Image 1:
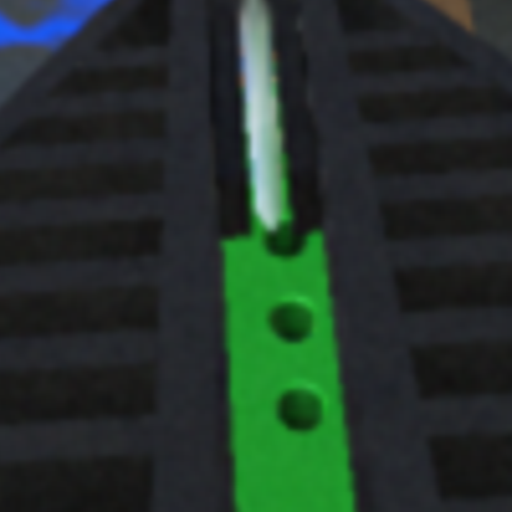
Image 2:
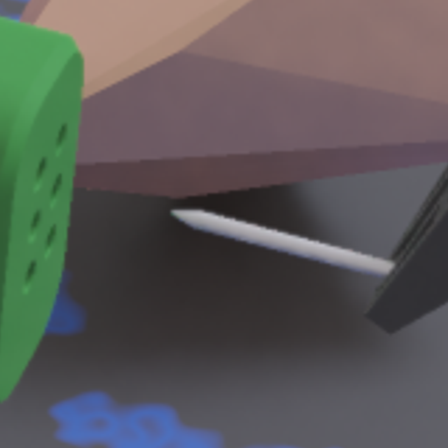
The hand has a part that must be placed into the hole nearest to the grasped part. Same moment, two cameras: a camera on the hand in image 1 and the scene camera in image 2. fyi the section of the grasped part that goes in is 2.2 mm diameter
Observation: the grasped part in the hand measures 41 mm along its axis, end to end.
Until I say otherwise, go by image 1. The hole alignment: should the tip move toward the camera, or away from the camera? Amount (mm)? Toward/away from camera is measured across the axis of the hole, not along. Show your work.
Image 1: tip at (271, 229), hole at (292, 318)
Image 2: tip at (171, 212), hole at (55, 190)
Let g be the gap along the axis, d the offset away from image 1's camera, and s the offset to the right in image 1
s ≈ -1.2 mm
In image 1 it looks 7.0 mm out along the axis: 0.49 g + 0.87 d + 0.01 s = 7.0
In image 2 it looks 14.8 mm out along the axis: 0.98 g + 0.13 d - 0.17 s = 14.8
Solving: g = 14.9 mm, d = -0.4 mm
=> away, 0.4 mm
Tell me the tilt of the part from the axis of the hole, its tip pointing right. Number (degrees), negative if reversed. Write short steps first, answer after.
Tip at (271, 229)
20 mm back along its center line: (259, 84)
If it were straight, that would be at (259, 84)
The difference has a component of 0.0 px left
At about 13.31 px/mm, that's 0.0 / 13.31 = 0.0 mm
Its back end leans asin(0.0 / 20) = 0° that way
=> 0
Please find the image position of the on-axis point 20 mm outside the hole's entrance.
(283, 189)
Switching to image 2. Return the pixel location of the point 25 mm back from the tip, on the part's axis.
(362, 263)
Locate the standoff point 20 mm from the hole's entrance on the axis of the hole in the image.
(206, 230)
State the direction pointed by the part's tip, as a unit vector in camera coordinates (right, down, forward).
[-0.96, -0.23, 0.18]
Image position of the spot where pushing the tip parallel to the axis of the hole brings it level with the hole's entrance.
(58, 182)
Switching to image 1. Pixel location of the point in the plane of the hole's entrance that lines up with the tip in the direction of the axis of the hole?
(279, 324)
